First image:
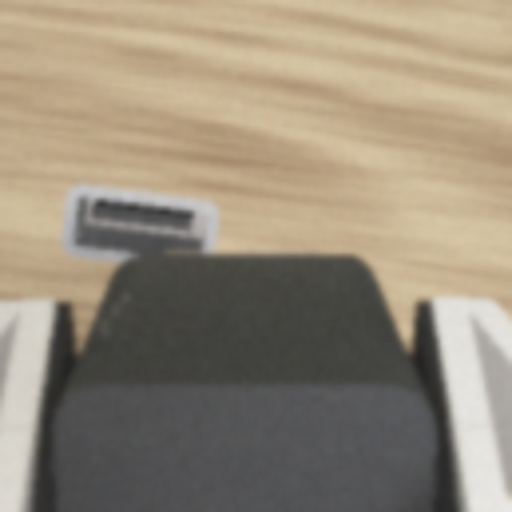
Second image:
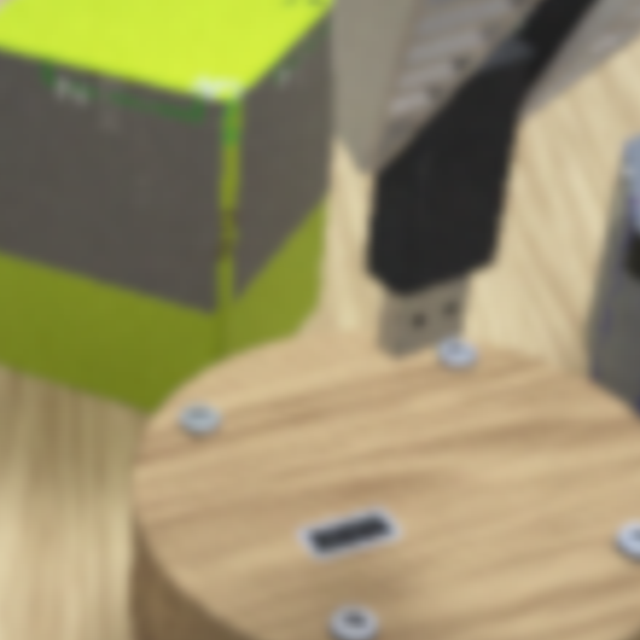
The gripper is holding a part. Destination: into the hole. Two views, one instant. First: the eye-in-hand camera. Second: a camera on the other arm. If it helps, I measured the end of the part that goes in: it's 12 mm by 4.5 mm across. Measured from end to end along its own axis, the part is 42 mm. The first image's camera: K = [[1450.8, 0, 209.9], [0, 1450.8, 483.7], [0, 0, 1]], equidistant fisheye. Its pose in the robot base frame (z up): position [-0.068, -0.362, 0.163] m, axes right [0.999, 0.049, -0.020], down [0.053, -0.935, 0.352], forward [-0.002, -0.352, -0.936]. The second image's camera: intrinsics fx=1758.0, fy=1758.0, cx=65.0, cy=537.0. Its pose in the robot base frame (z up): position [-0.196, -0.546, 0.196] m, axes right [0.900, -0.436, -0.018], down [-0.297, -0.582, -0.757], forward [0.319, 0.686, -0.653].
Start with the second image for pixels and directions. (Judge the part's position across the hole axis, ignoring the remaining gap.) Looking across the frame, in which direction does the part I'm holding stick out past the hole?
To the right.
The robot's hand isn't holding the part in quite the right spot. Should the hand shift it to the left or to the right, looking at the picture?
It should shift it to the left.
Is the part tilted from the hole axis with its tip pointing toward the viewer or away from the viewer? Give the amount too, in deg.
0 degrees
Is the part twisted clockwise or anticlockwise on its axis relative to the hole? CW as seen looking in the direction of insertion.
Anticlockwise
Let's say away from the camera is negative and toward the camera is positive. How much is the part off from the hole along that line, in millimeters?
-8 mm
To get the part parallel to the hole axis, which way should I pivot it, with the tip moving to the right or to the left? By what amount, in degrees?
0 degrees
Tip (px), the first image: [243, 280]
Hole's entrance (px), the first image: [139, 228]
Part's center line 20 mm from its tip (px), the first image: [243, 351]
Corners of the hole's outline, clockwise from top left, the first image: [78, 195], [208, 212], [201, 262], [72, 245]
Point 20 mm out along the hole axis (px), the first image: [123, 273]
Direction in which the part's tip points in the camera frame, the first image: [0.02, -0.35, 0.94]
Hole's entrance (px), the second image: [349, 533]
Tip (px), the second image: [419, 342]
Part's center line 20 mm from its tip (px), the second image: [436, 215]
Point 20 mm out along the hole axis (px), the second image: [362, 424]
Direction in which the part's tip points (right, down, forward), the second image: [0.02, 0.76, 0.65]
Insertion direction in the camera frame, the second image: [0.02, 0.76, 0.65]
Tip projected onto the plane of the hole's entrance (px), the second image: [397, 506]
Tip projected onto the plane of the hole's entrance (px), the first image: [242, 212]
